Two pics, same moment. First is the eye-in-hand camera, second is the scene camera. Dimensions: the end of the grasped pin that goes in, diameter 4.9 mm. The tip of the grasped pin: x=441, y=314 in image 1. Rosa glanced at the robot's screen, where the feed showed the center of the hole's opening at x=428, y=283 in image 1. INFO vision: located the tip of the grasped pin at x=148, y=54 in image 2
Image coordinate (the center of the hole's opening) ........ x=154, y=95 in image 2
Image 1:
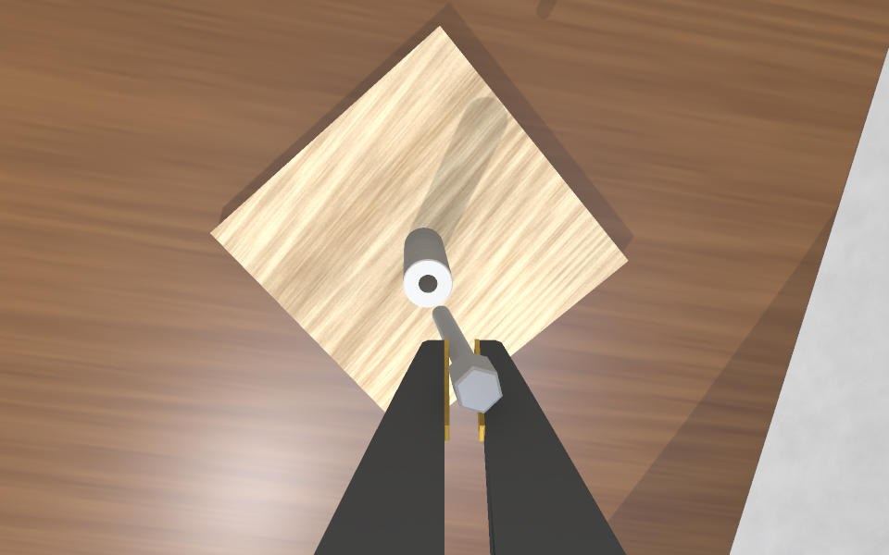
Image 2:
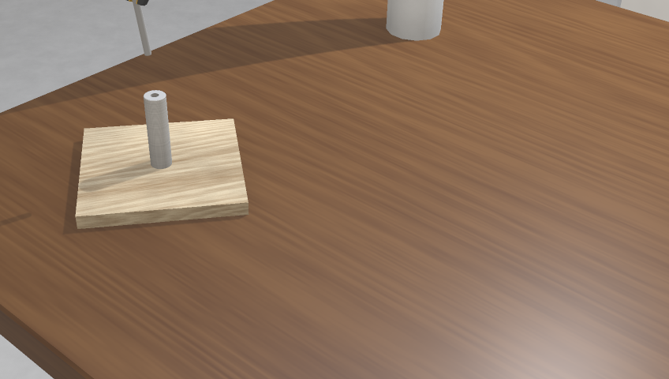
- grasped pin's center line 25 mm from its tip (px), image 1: x=452, y=336
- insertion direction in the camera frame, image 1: [-0.05, -0.24, 0.97]
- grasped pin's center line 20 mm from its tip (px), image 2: x=142, y=27
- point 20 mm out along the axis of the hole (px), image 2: x=152, y=69
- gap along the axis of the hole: 31 mm
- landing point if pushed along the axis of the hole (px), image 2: x=152, y=94
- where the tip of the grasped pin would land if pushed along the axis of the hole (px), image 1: x=436, y=284
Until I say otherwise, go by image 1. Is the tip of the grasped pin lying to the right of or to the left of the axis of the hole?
right
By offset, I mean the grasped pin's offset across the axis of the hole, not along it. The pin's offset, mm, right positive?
3 mm
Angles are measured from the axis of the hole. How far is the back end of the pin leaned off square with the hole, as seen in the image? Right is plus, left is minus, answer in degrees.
3°
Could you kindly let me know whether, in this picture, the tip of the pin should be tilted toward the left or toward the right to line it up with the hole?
The tip should be tilted toward the right.
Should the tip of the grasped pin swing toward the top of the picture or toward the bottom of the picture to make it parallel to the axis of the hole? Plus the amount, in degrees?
5° up
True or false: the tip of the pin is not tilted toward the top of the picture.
True
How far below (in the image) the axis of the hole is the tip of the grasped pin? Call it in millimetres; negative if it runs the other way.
0
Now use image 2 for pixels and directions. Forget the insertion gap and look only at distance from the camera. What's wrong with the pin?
Too far from the camera.
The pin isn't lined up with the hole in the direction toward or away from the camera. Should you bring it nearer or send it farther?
Nearer
